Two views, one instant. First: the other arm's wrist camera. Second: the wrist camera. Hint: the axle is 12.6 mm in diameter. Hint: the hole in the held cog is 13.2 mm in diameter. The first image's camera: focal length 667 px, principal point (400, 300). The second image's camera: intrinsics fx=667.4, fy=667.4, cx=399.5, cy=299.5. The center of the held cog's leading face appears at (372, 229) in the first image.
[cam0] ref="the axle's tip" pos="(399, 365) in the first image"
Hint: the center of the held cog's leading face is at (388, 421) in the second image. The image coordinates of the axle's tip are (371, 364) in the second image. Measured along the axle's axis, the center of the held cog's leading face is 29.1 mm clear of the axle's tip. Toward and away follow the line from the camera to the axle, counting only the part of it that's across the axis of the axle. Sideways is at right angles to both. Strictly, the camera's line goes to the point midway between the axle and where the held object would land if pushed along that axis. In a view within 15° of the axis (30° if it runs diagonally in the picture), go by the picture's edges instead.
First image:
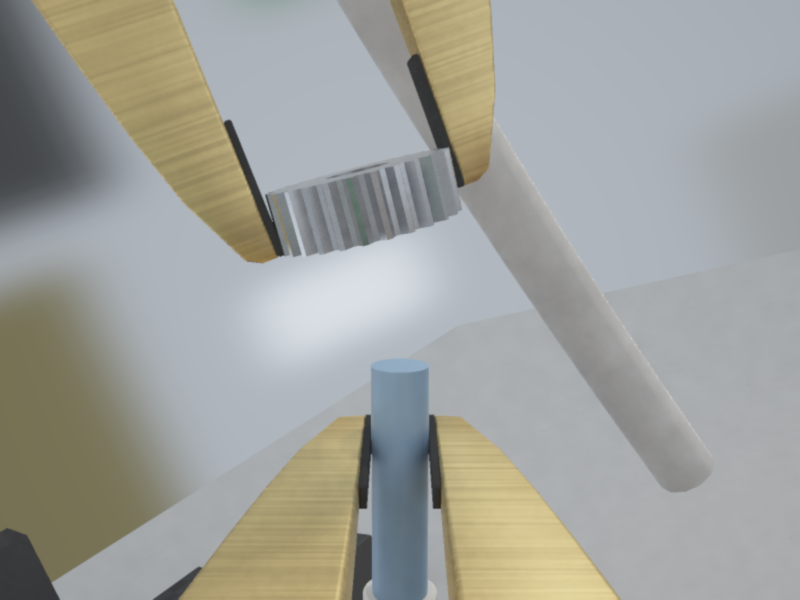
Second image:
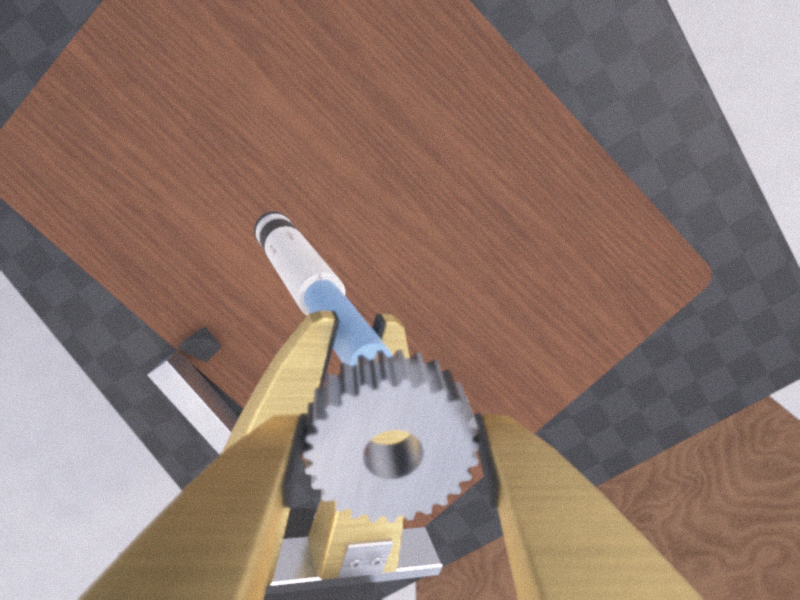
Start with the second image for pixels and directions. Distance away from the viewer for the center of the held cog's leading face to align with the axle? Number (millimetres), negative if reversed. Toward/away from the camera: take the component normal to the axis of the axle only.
3
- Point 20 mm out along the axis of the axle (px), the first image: (399, 272)
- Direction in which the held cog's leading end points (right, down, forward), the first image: [0.24, 0.94, 0.24]
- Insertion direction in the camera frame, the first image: [0.00, 0.99, 0.15]
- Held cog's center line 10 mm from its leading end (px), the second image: (392, 448)
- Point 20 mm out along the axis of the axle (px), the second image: (397, 400)
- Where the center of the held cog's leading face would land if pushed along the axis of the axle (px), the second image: (351, 365)
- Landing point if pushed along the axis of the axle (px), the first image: (373, 365)

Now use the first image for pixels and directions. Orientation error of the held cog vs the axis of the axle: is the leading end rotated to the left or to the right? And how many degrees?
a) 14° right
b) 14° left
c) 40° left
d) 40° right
a
